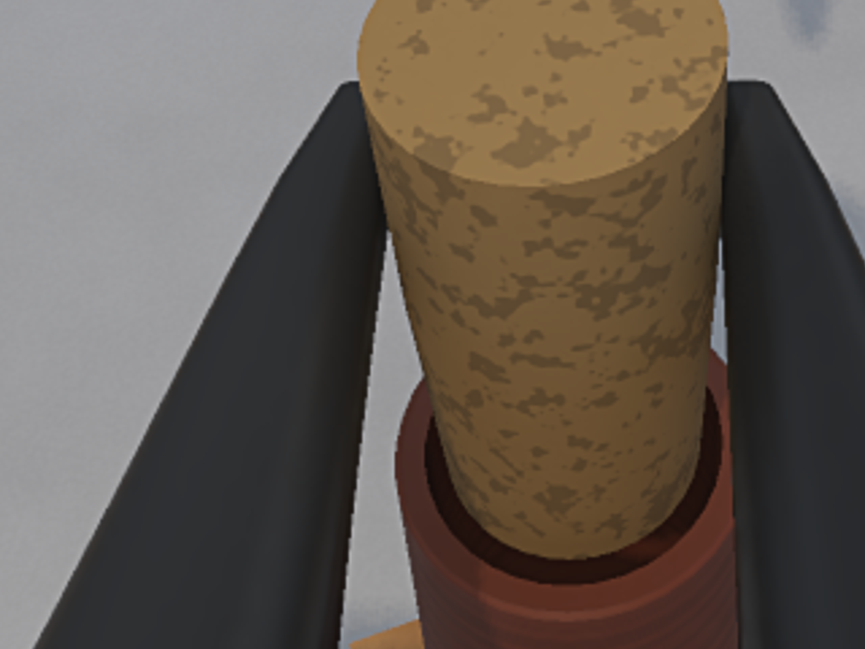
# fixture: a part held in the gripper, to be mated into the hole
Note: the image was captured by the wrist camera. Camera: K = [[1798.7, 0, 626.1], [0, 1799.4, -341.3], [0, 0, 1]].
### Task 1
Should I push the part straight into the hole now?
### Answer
Yes. It's lined up and straight, so guide it straight in.
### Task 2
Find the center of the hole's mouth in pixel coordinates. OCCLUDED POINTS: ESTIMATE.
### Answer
x=573, y=440
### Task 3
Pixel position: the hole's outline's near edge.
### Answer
x=585, y=584
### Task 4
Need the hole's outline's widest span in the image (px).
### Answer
299 px
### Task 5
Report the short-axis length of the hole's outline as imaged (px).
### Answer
268 px
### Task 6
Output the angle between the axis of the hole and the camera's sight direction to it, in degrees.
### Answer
34°
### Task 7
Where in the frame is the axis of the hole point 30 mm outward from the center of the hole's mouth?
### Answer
x=548, y=133
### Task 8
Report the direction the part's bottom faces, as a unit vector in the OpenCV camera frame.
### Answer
[0.03, 0.84, 0.55]
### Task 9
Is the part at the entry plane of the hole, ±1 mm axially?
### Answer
yes
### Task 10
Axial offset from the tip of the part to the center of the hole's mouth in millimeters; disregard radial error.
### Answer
0 mm
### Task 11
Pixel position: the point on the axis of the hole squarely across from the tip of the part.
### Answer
x=573, y=438
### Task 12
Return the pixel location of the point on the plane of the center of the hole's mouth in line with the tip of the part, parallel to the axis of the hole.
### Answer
x=573, y=438
